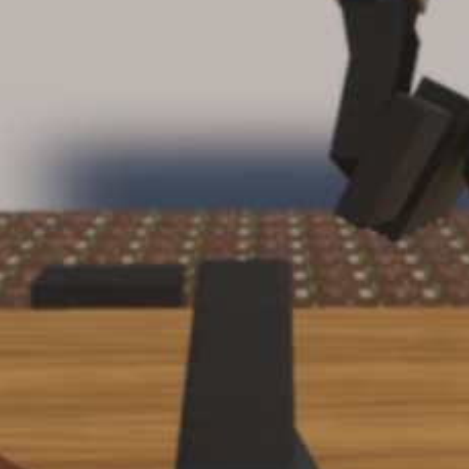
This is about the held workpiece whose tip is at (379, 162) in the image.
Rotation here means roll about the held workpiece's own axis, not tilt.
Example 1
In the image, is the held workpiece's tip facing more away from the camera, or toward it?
Toward
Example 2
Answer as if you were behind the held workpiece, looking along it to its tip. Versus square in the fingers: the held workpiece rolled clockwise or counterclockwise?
Counterclockwise
